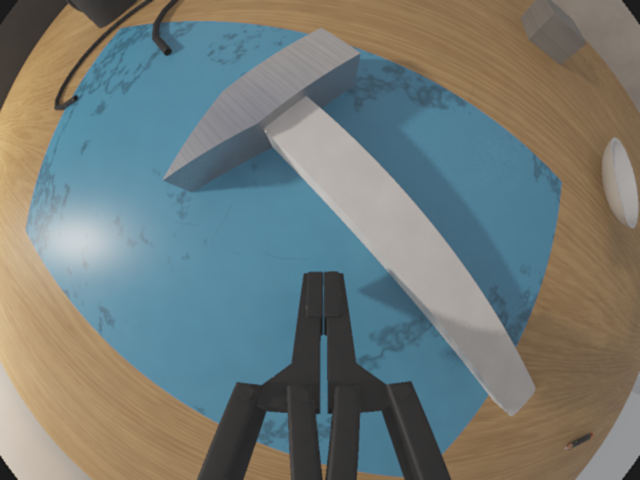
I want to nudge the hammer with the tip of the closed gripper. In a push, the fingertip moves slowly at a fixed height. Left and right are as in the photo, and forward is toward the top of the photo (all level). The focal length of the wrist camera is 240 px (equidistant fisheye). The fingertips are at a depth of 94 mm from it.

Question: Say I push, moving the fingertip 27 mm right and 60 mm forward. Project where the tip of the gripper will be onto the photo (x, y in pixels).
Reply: [385, 141]

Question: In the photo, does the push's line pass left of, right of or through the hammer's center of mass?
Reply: Right of it

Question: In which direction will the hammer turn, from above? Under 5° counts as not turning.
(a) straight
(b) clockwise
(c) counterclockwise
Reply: c

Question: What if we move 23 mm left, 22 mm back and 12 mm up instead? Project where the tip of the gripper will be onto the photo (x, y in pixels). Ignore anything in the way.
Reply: [261, 345]

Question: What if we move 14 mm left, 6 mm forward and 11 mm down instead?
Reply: [291, 265]
